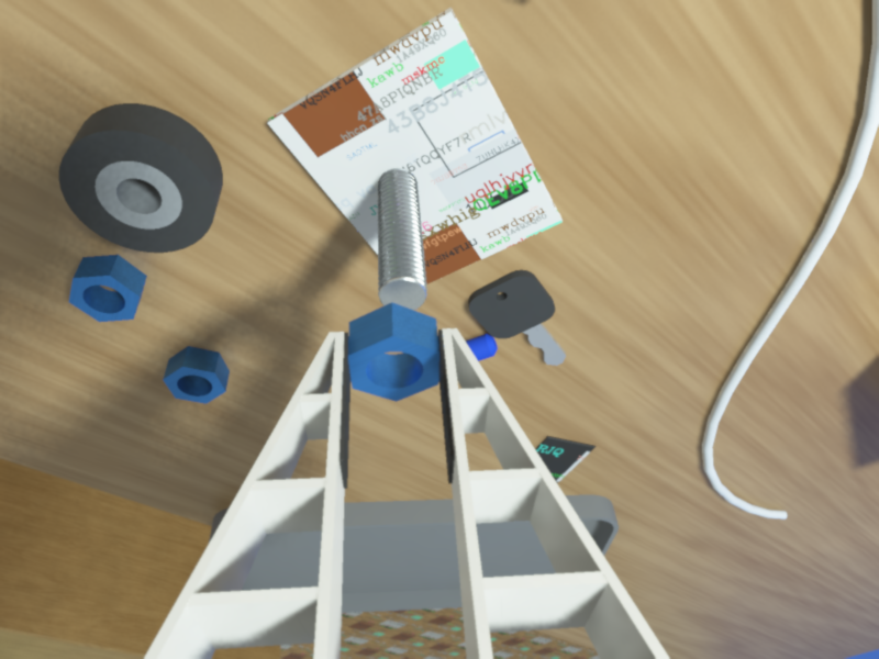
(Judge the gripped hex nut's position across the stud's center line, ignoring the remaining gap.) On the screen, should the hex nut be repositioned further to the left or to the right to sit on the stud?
It should be repositioned further to the right.

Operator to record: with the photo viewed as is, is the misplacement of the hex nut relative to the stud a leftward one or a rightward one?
Leftward
